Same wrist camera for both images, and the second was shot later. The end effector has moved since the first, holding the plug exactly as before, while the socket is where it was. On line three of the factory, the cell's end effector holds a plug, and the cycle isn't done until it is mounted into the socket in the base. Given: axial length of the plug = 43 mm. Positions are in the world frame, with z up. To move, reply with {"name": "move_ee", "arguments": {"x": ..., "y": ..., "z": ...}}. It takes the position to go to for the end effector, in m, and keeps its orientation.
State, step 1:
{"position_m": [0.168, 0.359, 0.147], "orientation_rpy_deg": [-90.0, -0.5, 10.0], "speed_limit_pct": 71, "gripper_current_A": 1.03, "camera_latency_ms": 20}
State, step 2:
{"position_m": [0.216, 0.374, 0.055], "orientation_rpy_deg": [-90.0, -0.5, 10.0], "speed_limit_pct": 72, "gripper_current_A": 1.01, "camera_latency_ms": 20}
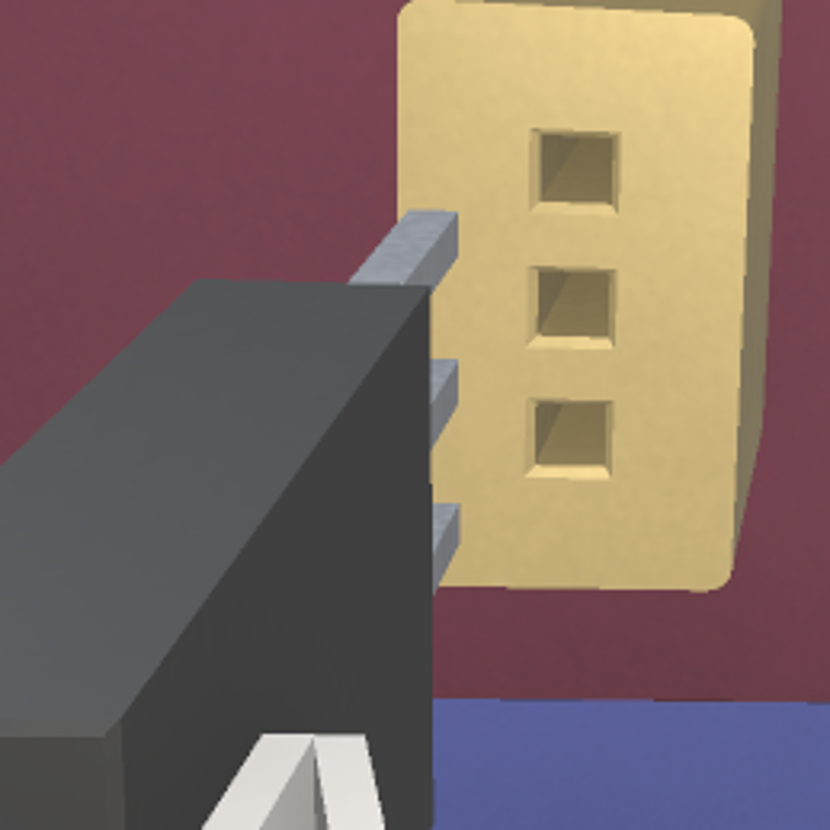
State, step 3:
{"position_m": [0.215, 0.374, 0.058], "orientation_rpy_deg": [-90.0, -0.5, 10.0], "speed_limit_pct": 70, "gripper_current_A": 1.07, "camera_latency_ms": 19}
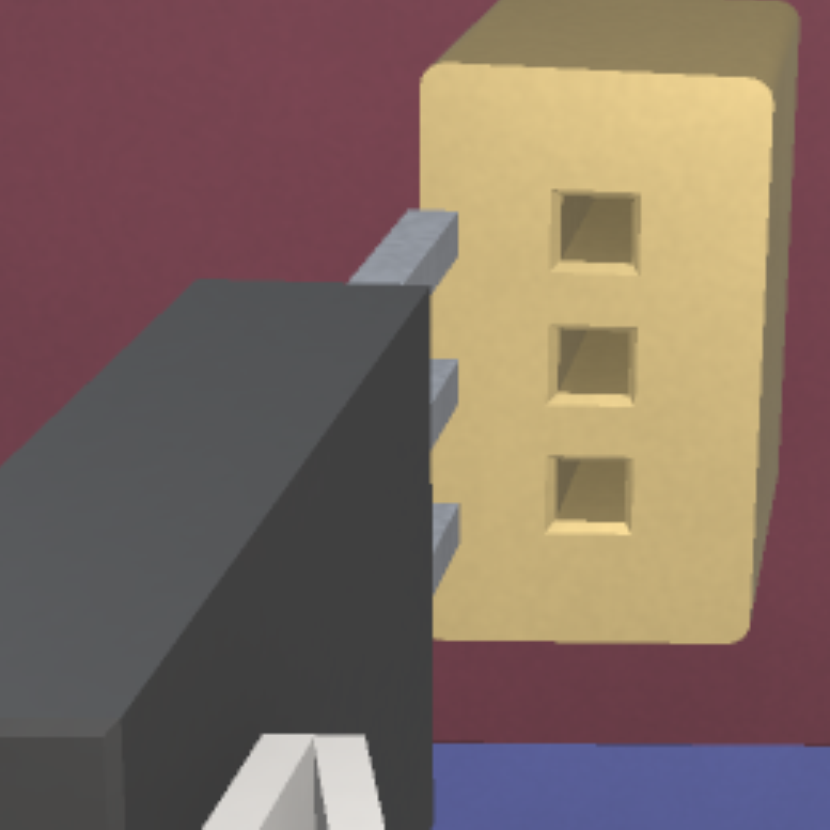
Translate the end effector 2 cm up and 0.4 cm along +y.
{"name": "move_ee", "arguments": {"x": 0.215, "y": 0.378, "z": 0.078}}

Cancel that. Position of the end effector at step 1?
[0.168, 0.359, 0.147]

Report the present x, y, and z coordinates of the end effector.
[0.215, 0.374, 0.058]

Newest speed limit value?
70%
